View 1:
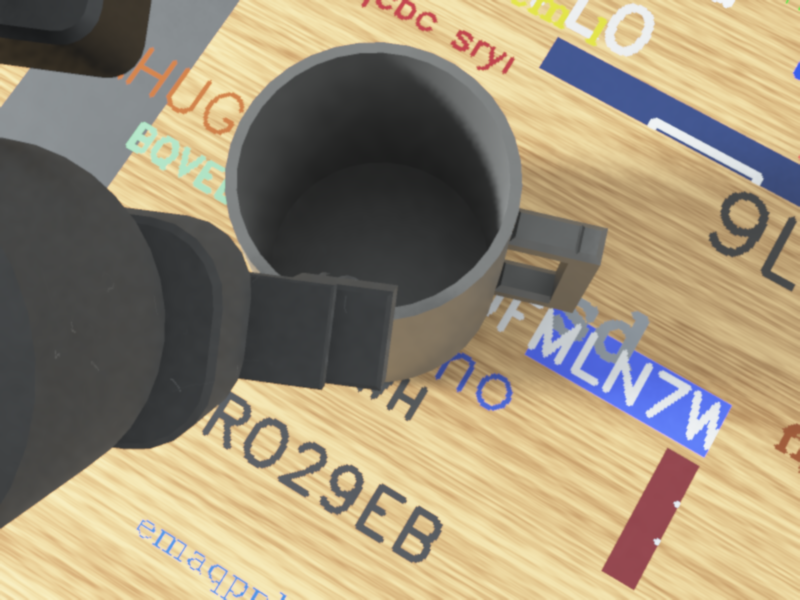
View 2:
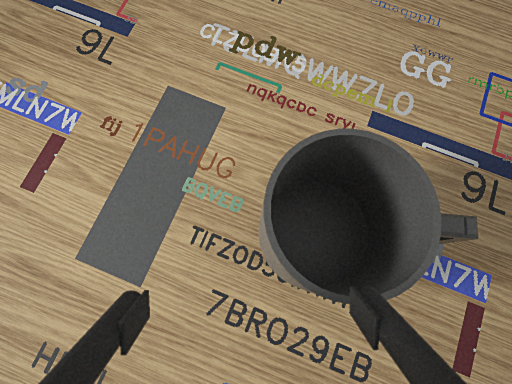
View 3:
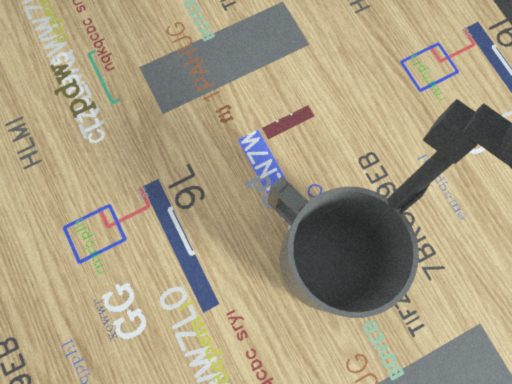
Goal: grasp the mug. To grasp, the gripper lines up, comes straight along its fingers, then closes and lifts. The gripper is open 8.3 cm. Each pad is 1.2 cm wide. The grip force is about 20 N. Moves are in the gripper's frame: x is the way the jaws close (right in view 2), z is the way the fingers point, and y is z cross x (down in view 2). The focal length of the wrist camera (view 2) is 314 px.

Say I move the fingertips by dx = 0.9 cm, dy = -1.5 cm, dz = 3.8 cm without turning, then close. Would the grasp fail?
No.
